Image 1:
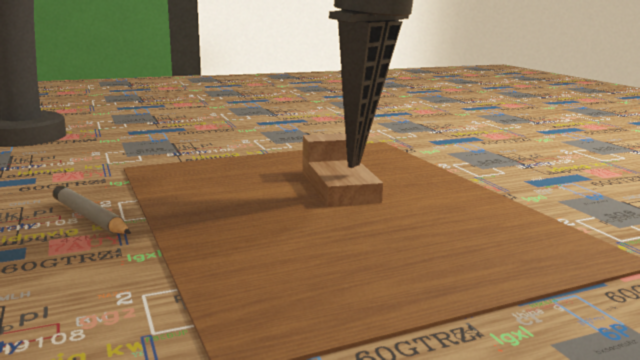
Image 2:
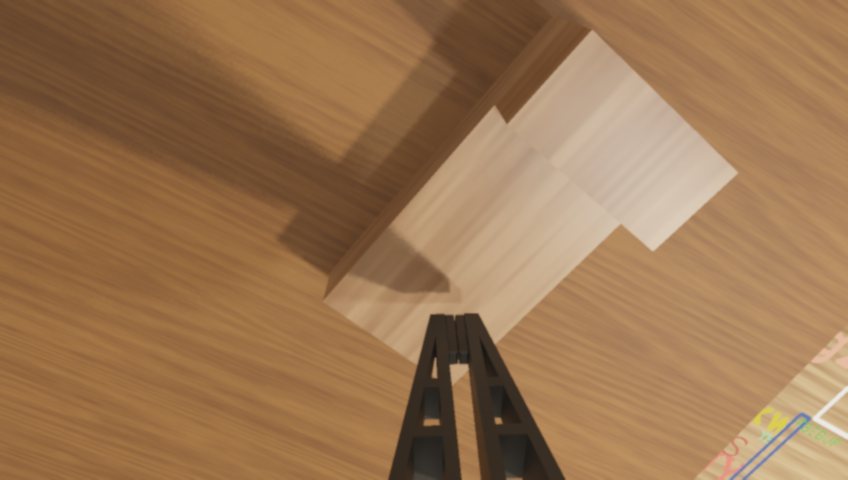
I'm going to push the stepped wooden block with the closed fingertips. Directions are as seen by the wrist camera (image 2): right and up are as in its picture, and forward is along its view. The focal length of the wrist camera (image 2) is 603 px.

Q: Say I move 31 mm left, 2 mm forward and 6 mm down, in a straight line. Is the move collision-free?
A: Yes.
